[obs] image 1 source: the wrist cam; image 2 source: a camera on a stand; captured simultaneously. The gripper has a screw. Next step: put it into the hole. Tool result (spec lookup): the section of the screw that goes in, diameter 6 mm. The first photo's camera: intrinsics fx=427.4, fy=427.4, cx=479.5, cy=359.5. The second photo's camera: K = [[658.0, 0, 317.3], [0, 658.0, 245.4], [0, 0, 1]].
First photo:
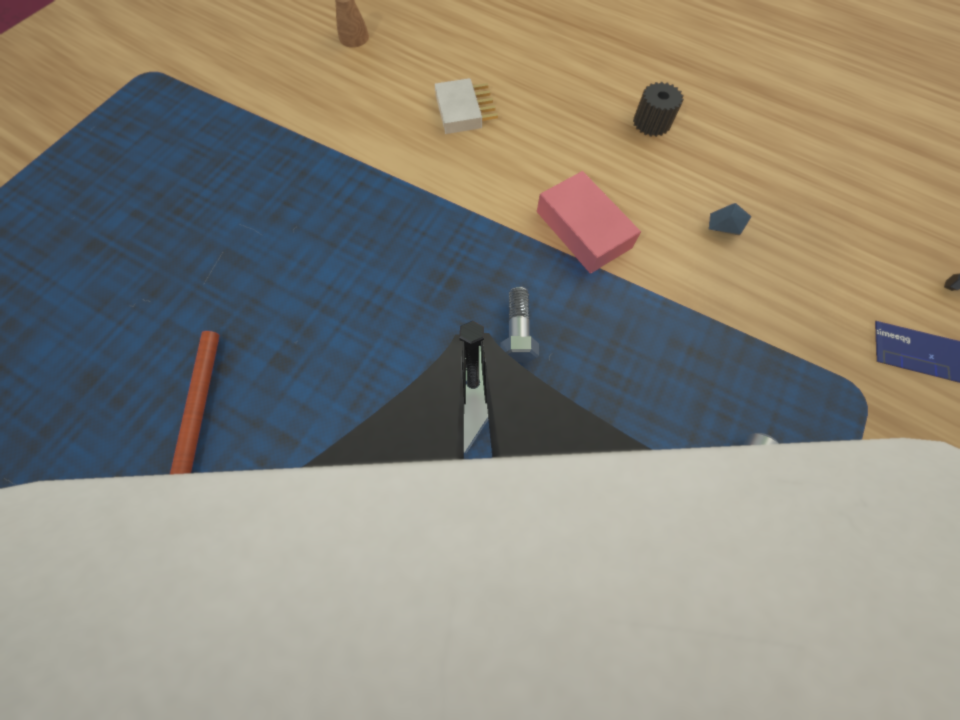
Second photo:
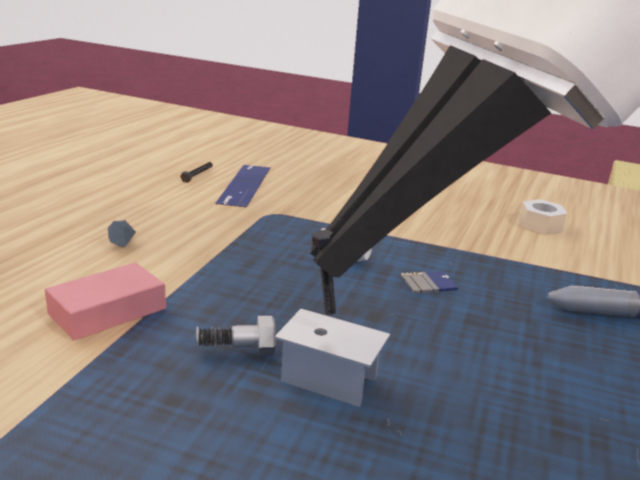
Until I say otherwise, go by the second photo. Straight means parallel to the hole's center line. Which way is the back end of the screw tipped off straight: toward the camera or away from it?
The back end is tipped toward the camera.
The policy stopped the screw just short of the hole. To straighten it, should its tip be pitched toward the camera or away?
Its tip should be pitched toward the camera.
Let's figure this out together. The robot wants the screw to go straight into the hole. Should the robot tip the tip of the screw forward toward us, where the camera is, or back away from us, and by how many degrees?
Forward toward us, 2 degrees.
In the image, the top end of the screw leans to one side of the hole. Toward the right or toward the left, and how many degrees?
Toward the left, 9°
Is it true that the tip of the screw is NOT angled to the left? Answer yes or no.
yes
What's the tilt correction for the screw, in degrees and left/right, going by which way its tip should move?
9° left
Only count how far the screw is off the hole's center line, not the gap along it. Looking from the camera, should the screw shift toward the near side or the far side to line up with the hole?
Near side
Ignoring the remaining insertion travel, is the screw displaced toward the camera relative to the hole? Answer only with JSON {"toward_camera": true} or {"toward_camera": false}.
{"toward_camera": false}
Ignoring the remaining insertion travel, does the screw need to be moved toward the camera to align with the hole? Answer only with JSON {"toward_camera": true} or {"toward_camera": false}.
{"toward_camera": true}
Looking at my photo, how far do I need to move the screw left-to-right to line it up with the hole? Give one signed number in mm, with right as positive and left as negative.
-4.1 mm
